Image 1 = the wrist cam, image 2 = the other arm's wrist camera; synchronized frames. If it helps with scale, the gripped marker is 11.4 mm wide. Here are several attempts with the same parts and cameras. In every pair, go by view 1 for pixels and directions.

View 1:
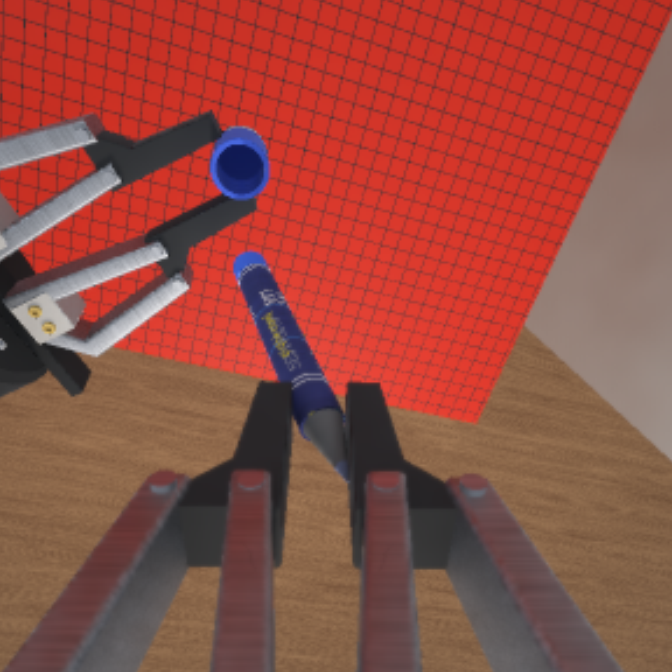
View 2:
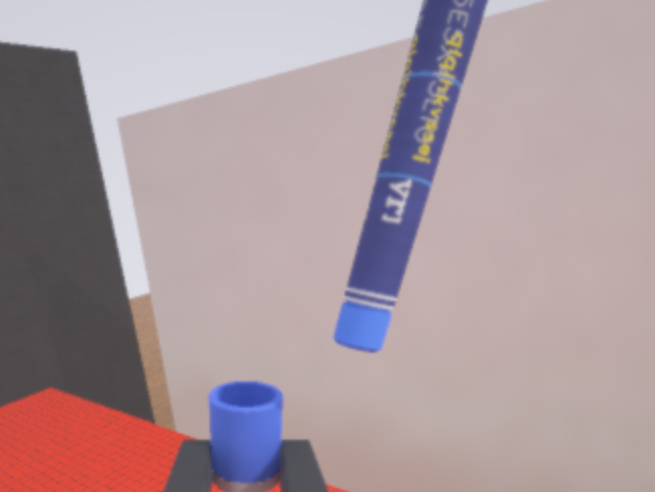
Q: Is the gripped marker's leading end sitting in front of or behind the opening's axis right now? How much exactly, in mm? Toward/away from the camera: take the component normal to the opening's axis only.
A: behind, 27 mm

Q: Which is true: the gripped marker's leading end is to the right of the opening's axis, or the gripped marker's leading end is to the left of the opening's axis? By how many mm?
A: right, 3 mm

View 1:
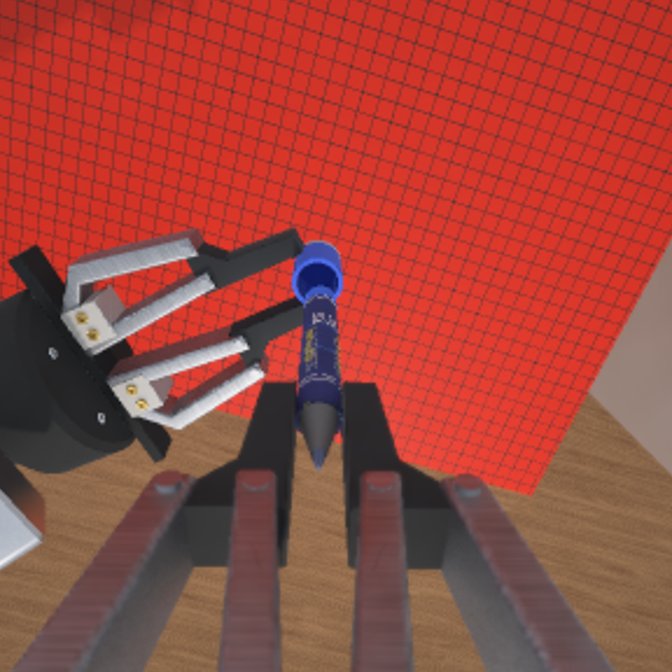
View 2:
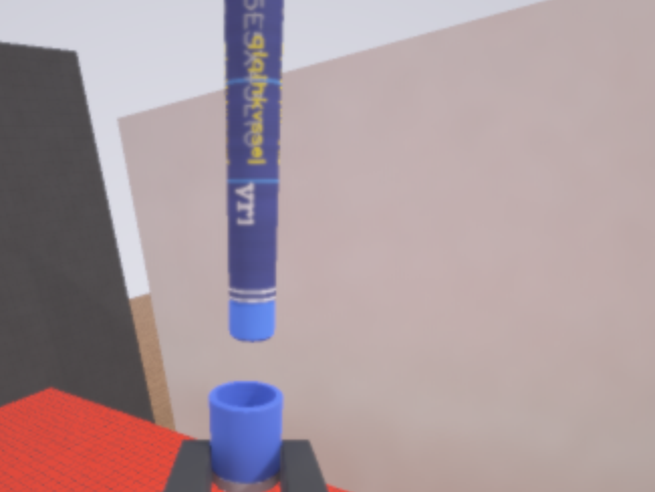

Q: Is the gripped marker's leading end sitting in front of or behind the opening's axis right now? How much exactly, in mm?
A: behind, 1 mm

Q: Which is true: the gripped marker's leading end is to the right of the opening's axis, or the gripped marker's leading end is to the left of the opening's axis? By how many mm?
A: right, 1 mm

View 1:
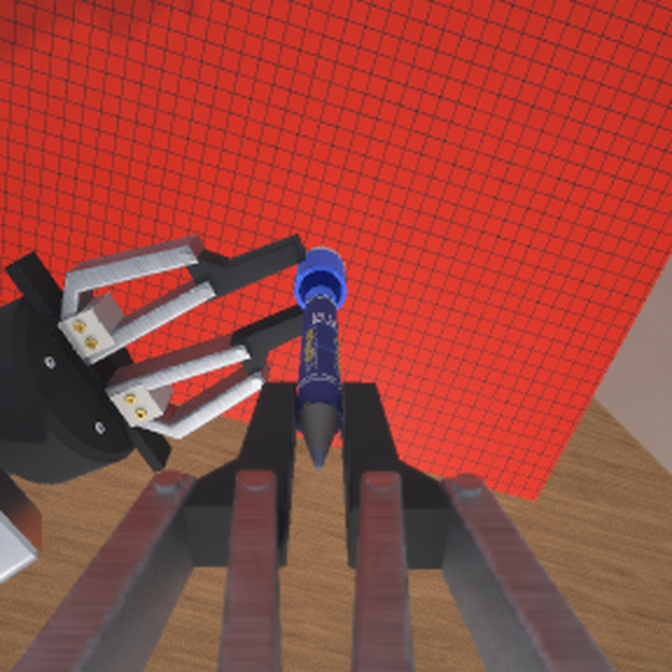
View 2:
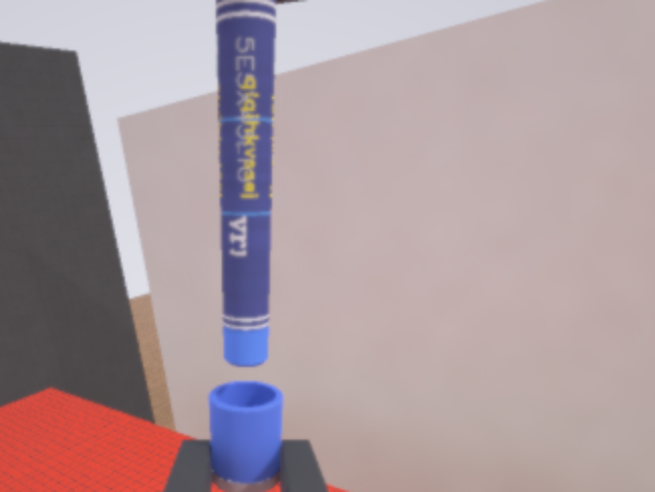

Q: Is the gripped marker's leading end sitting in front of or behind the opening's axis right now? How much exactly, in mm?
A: 0 mm

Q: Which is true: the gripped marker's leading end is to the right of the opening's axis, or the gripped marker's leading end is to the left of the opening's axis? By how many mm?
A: 0 mm

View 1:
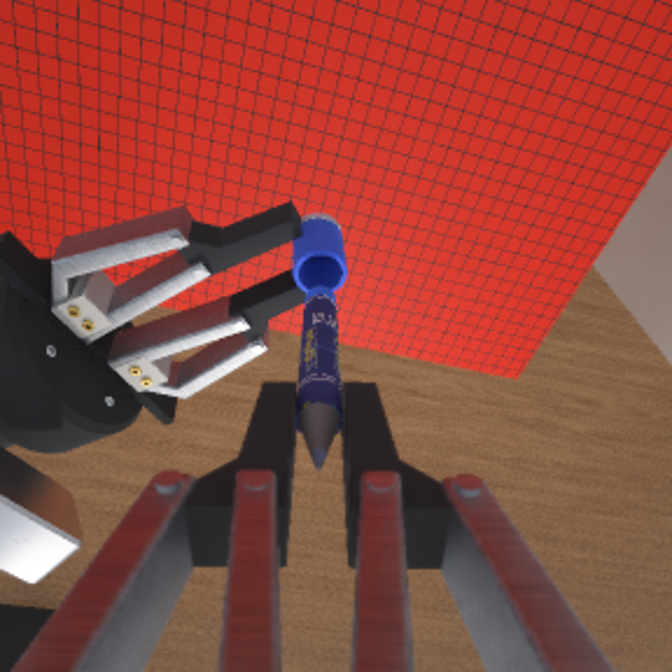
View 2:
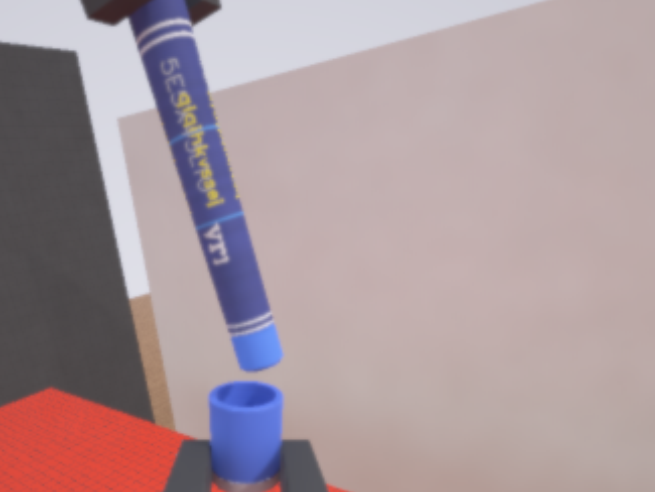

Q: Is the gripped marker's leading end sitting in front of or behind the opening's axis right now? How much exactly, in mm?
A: behind, 5 mm

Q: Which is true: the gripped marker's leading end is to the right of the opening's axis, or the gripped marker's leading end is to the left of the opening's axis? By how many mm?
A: left, 1 mm
